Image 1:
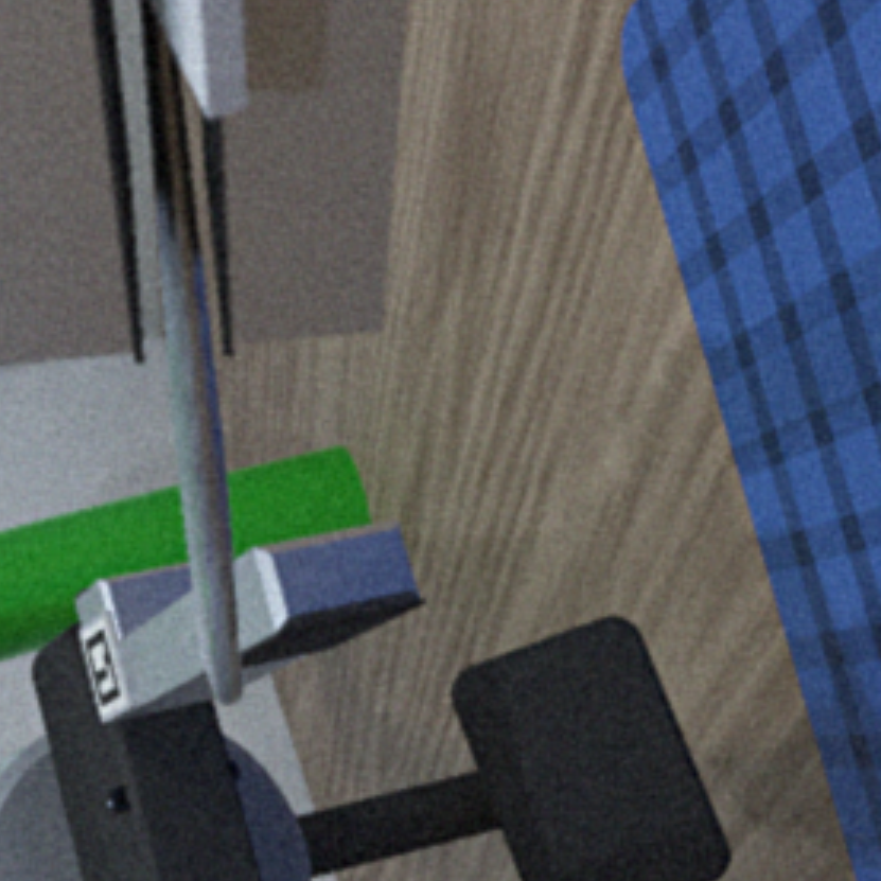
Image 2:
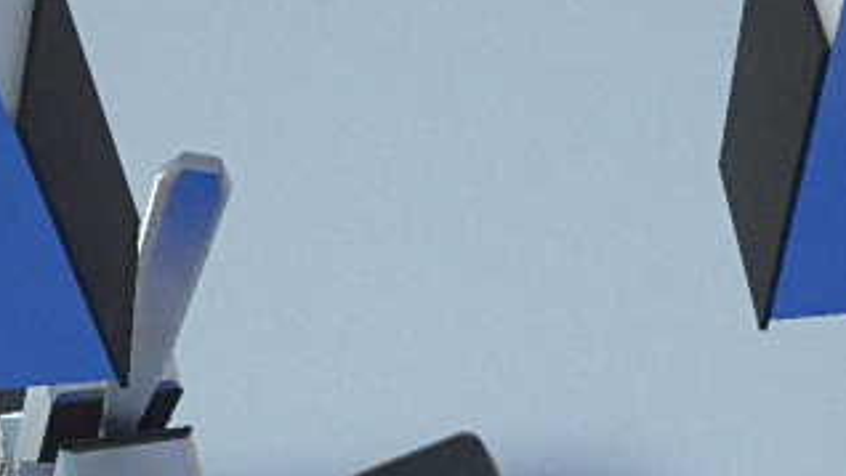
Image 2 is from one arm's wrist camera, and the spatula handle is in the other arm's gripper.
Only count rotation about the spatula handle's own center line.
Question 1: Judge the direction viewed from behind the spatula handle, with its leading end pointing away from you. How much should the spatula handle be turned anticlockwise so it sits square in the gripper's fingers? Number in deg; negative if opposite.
-15
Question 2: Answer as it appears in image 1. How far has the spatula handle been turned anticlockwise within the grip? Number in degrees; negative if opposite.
15
